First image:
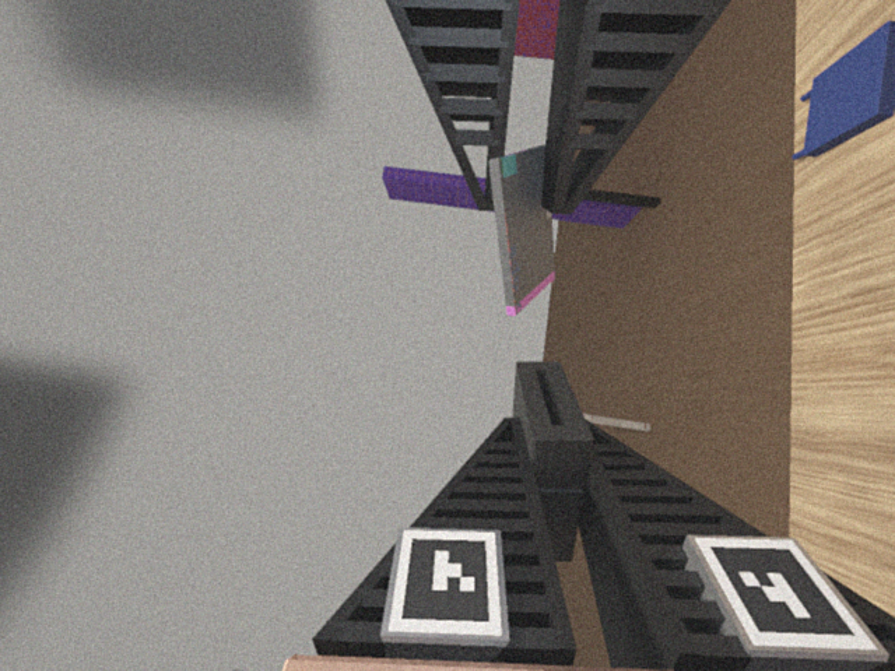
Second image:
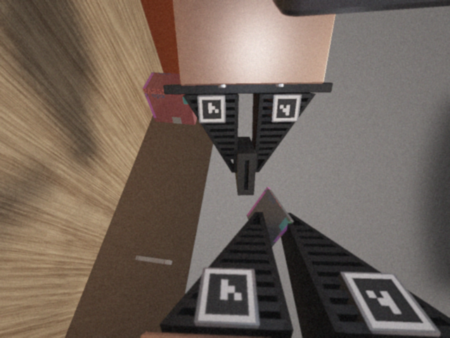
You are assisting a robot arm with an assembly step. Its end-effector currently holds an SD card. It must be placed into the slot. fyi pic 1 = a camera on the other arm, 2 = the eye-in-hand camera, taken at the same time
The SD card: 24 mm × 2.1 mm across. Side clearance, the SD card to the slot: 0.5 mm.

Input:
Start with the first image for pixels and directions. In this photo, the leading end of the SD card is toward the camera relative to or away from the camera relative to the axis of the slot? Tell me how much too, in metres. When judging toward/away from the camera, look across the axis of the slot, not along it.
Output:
0.0046 m away
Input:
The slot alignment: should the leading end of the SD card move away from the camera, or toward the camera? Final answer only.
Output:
Toward
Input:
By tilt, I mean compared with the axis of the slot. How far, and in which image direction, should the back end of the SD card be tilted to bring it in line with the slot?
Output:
9° to the right
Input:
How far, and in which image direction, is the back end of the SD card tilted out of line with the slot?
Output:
9° to the left
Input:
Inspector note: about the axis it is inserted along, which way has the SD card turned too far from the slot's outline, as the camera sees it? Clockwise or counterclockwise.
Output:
clockwise
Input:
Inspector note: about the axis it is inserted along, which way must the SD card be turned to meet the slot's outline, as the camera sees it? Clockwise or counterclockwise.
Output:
counterclockwise
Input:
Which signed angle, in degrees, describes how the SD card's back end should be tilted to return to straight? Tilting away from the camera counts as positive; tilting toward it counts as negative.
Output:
+3°
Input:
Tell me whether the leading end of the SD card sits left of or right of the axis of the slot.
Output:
Left
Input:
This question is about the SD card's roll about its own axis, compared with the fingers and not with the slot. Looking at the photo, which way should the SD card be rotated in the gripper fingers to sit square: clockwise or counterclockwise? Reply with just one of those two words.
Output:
counterclockwise
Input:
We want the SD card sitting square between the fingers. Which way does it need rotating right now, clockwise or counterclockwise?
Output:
It needs rotating counterclockwise, by 31°.
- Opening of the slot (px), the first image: [548, 394]
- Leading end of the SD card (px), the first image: [533, 295]
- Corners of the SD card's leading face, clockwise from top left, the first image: [507, 316], [547, 278], [555, 278], [515, 316]
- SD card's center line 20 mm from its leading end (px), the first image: [526, 210]
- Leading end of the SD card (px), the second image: [257, 201]
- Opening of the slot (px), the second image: [246, 175]
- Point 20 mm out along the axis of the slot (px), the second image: [249, 190]
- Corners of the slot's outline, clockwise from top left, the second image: [244, 160], [249, 160], [248, 190], [243, 190]
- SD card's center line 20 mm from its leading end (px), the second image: [268, 222]
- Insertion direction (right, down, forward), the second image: [-0.01, -0.45, 0.89]
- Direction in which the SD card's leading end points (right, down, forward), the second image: [-0.16, -0.43, 0.89]
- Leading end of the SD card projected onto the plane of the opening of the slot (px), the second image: [252, 182]
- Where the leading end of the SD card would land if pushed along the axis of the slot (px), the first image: [526, 382]
